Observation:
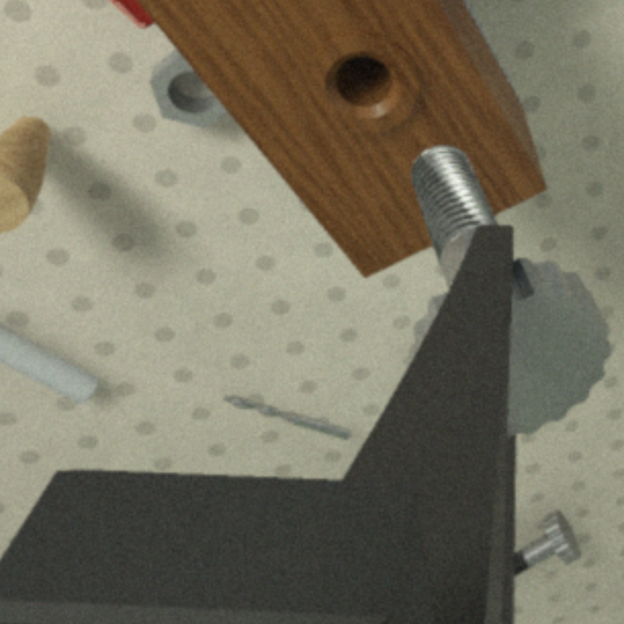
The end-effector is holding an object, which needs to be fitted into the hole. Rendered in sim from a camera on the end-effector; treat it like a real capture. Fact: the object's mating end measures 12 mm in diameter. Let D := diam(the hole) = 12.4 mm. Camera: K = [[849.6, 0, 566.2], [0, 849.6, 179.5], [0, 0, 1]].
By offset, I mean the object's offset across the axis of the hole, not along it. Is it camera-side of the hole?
No.
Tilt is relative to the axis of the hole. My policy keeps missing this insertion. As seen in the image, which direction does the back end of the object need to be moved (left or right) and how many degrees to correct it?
Left, 9 degrees
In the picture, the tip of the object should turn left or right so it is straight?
right
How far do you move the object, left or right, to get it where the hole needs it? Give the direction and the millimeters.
14.9 mm left
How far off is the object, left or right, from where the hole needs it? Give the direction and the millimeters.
14.9 mm right
